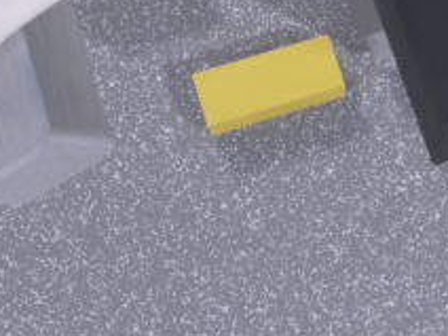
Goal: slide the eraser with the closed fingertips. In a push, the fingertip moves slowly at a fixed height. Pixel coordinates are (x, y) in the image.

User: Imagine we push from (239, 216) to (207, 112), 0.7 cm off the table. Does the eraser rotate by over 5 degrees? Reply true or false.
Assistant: true
